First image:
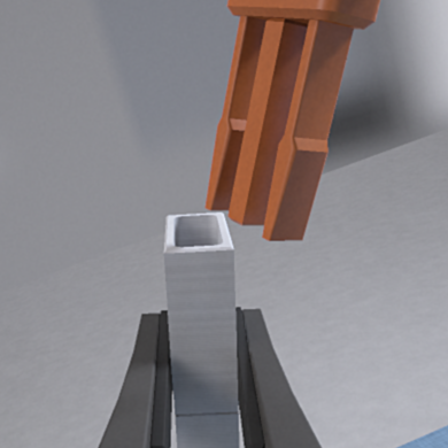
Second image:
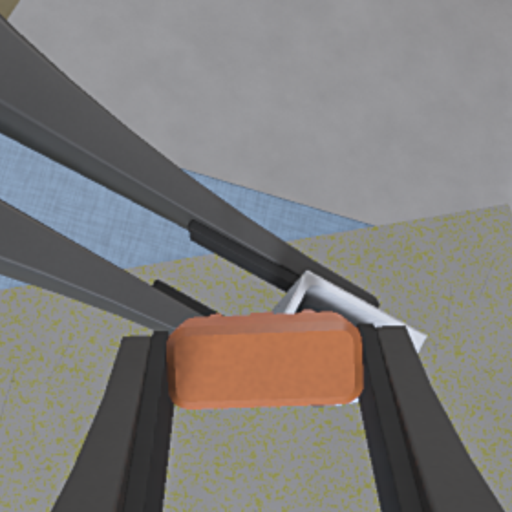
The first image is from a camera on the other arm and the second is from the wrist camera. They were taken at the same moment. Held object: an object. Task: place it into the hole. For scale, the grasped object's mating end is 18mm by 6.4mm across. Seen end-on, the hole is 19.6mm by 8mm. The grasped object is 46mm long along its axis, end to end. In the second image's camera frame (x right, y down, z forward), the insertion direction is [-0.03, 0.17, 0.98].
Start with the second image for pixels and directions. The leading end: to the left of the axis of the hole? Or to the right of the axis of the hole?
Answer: left

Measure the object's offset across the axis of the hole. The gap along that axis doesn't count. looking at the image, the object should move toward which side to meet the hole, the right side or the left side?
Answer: the right side

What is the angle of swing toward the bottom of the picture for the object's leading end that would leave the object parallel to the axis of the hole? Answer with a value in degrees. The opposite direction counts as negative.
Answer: 11

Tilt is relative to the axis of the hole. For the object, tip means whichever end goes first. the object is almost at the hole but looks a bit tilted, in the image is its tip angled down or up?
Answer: its tip is angled up.

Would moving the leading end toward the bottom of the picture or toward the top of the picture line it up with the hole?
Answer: up

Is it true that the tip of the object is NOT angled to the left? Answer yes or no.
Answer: yes

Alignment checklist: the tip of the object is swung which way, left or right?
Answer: right

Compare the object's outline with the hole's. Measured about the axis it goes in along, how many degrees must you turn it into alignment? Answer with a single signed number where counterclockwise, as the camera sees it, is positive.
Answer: -31 degrees
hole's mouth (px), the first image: (196, 229)
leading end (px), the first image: (251, 223)
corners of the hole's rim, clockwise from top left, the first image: (173, 216), (216, 214), (224, 245), (172, 247)
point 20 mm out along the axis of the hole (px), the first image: (190, 110)
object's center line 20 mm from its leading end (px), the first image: (280, 85)
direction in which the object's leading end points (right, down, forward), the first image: [-0.16, 0.93, 0.32]
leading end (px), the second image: (262, 332)
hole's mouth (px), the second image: (352, 331)
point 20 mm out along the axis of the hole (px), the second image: (380, 315)
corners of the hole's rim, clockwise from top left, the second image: (311, 281), (416, 338), (394, 381), (288, 323)
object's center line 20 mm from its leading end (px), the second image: (263, 344)
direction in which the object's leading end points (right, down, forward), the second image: [0.07, -0.02, 1.00]
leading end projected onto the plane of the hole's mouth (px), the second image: (259, 335)
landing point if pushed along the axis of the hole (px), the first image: (251, 249)
